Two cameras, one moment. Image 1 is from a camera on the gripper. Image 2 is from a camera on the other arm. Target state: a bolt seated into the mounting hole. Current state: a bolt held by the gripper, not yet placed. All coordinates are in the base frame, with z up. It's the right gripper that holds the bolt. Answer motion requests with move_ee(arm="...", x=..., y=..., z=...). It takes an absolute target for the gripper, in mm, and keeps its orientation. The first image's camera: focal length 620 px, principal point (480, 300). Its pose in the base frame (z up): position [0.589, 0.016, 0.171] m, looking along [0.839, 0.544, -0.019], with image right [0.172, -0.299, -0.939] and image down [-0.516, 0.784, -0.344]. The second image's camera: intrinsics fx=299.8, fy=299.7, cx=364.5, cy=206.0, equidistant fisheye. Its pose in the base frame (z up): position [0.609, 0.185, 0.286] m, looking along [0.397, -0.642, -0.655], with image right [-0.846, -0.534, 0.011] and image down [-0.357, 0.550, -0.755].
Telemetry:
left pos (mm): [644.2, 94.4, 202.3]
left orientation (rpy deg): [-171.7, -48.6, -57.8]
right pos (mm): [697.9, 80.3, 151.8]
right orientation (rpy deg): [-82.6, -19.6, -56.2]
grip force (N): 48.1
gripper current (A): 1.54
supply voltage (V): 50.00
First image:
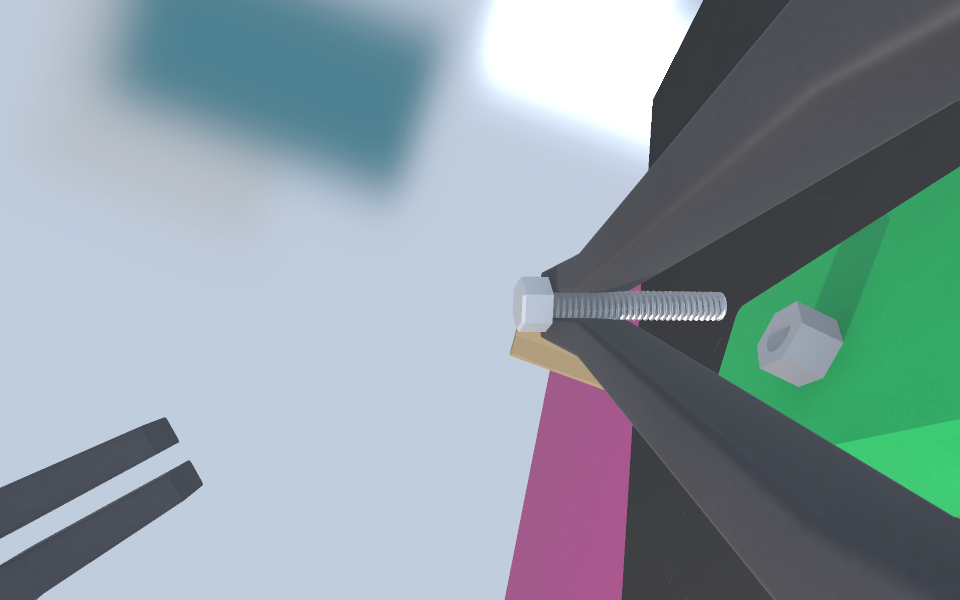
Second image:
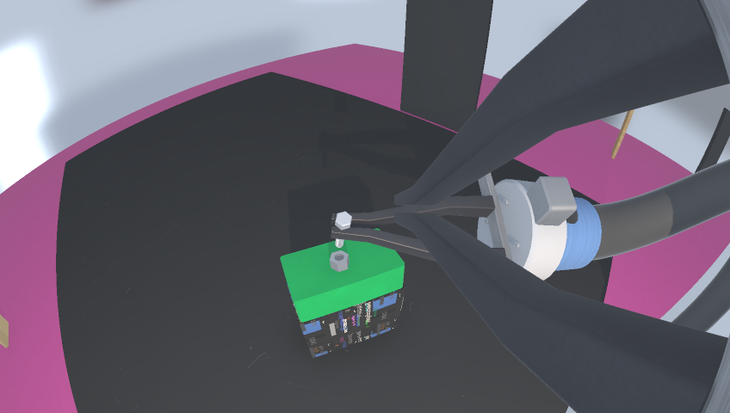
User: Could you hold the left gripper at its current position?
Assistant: move_ee(arm="left", x=644.2, y=94.4, z=202.3)
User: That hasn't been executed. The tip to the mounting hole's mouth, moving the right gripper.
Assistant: move_ee(arm="right", x=697.7, y=81.7, z=138.4)
